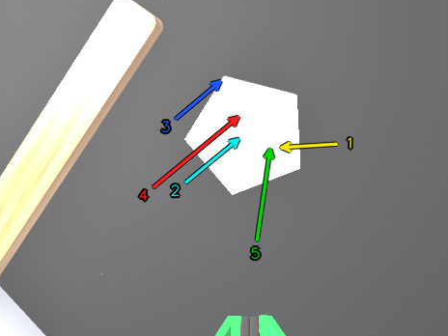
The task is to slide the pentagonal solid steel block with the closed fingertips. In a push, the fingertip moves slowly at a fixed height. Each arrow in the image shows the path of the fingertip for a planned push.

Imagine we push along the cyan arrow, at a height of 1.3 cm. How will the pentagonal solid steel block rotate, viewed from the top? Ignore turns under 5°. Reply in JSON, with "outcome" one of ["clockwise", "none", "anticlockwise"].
{"outcome": "none"}
